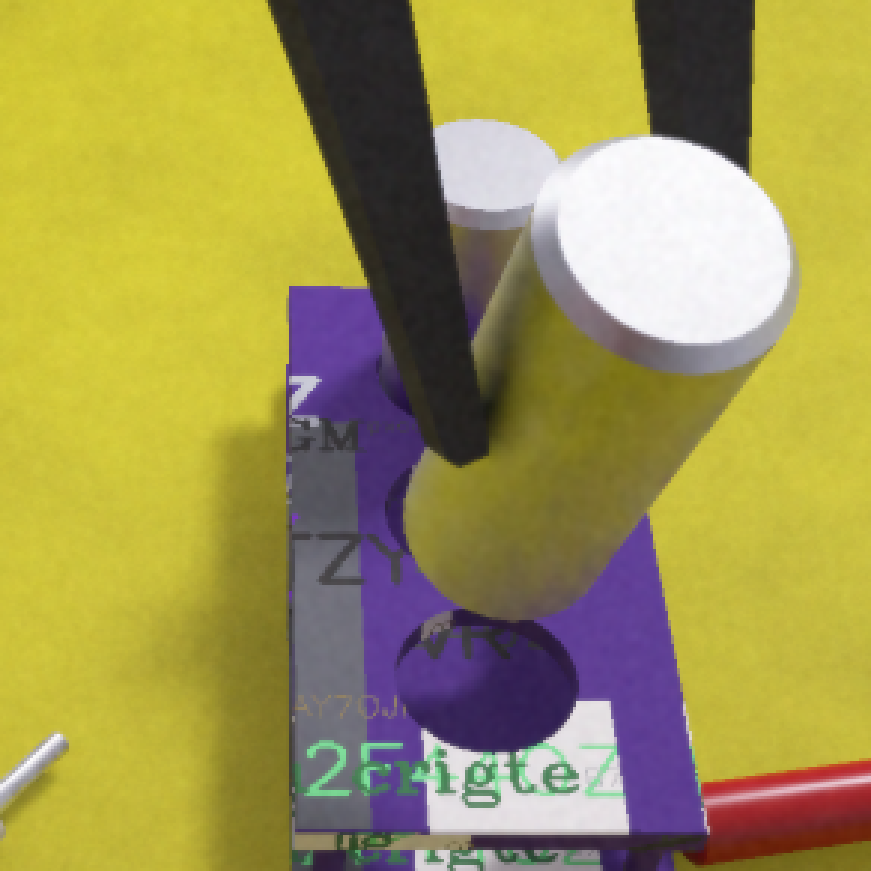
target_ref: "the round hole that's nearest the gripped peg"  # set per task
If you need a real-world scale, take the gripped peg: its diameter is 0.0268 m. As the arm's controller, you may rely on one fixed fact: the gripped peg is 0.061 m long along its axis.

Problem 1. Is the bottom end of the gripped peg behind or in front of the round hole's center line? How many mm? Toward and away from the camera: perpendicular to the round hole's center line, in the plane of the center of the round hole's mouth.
In front, 6.2 mm
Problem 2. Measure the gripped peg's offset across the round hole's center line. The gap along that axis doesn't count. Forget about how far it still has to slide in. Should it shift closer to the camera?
No
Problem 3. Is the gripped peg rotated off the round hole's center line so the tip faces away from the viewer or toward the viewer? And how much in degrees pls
Away, 14°
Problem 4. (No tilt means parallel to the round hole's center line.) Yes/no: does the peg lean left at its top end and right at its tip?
no
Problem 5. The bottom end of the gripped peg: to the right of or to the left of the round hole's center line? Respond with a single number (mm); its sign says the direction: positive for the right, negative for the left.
-1.9
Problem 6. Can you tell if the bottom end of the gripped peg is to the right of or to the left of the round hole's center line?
Left
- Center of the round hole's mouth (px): (486, 678)
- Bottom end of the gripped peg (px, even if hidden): (501, 532)
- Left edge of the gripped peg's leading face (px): (416, 508)
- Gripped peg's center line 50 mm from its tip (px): (634, 306)
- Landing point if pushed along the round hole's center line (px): (467, 707)
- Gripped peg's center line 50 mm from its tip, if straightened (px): (564, 203)
